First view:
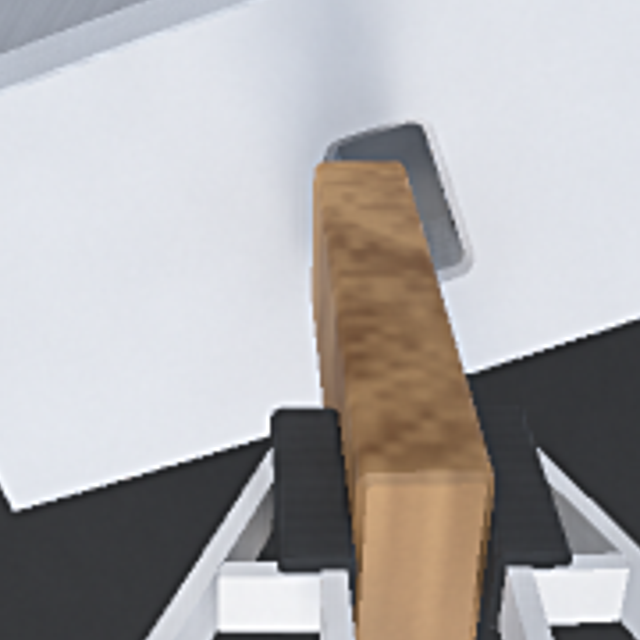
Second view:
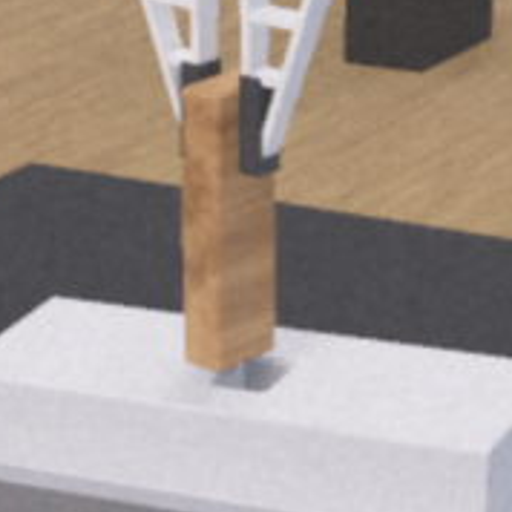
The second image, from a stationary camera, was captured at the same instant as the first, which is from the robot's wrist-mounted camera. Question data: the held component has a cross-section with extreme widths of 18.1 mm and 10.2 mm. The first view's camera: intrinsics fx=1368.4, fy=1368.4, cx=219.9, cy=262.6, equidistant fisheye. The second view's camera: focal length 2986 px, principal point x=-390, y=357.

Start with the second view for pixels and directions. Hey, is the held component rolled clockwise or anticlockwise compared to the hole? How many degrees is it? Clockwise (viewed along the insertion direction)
Clockwise, 20°
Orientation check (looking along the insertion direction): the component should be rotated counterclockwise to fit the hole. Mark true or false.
True
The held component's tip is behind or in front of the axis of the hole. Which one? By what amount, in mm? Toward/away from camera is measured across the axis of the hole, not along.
Behind, 2.2 mm
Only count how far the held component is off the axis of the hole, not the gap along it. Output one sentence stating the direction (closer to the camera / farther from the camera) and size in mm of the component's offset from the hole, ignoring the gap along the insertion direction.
The component is 2.2 mm farther from the camera.
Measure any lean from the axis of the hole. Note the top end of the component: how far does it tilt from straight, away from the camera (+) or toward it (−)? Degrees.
-2°
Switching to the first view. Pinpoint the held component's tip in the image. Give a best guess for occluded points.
x=356, y=233
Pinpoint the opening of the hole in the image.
x=401, y=209
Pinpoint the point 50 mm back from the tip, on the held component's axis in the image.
x=404, y=492
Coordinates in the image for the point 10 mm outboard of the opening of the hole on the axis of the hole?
x=410, y=244
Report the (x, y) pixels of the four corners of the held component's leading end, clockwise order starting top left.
x=319, y=165, x=398, y=165, x=391, y=298, x=316, y=298
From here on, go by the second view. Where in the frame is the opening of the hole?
x=253, y=373
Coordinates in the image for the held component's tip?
x=229, y=356
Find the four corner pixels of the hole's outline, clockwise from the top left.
x=212, y=383, x=245, y=355, x=294, y=362, x=261, y=391
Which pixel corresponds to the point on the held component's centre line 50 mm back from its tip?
x=228, y=132
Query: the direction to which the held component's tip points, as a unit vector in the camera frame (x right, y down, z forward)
[0.08, 0.93, 0.37]
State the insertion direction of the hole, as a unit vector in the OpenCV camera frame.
[0.06, 0.94, 0.34]
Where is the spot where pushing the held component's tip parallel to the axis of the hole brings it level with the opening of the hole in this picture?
x=229, y=369
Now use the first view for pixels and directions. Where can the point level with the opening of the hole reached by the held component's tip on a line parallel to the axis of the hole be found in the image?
x=355, y=223
